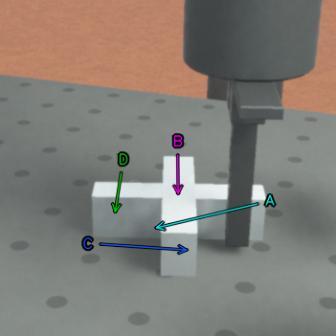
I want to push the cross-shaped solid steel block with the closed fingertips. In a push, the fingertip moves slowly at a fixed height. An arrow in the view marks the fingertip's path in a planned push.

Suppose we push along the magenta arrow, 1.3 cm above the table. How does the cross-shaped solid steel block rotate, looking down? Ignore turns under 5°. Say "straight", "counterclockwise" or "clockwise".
straight

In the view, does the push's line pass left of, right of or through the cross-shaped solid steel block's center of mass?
Through it

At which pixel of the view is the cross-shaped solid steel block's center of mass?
(178, 211)

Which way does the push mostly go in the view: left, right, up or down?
down

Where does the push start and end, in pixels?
From (177, 154) to (178, 193)
